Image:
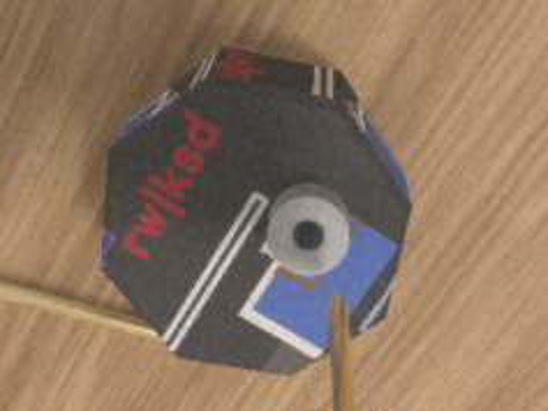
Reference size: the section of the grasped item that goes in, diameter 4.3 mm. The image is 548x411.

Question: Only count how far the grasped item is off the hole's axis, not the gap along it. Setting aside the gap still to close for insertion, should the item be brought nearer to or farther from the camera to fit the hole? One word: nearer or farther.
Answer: nearer
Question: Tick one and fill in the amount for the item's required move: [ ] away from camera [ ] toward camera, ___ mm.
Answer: Toward camera, 8.1 mm
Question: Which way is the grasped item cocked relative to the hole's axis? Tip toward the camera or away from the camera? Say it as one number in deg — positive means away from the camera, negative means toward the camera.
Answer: -7
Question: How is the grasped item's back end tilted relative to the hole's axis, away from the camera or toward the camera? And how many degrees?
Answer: 7 deg away
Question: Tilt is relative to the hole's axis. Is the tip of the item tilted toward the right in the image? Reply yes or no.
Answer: no
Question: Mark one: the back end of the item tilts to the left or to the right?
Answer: right
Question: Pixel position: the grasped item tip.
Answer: [336, 291]
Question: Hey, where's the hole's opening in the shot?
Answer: [308, 237]
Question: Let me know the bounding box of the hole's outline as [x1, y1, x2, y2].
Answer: [292, 221, 324, 252]
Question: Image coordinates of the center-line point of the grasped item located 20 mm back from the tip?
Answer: [339, 343]
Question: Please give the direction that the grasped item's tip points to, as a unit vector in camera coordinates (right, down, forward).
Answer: [-0.05, -0.63, 0.78]
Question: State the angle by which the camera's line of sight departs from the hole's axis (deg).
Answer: 20
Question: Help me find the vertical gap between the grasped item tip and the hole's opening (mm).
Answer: 10.1
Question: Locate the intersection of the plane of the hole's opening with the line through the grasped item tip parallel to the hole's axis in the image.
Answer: [335, 273]
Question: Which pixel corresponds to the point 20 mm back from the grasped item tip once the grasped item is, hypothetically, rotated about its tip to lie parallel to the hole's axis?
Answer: [337, 332]
